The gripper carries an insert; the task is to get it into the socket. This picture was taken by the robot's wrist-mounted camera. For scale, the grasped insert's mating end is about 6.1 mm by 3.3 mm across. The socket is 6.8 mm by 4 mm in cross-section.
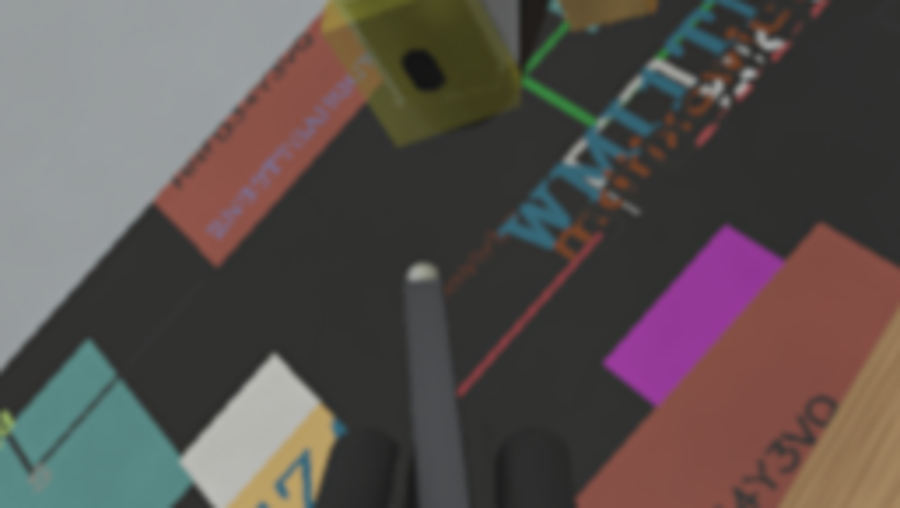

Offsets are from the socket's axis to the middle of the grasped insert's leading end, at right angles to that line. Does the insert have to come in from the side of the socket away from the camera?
Yes

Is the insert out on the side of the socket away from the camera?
Yes

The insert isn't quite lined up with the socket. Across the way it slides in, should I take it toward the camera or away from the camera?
toward

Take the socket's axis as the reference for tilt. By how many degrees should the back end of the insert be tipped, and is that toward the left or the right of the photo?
6°, toward the left.

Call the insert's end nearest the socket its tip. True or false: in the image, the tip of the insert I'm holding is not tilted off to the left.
False

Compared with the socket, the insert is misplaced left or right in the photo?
Right

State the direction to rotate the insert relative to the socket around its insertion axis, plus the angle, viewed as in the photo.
counterclockwise, 22°

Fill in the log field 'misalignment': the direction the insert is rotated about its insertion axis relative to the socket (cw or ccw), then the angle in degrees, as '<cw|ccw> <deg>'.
cw 22
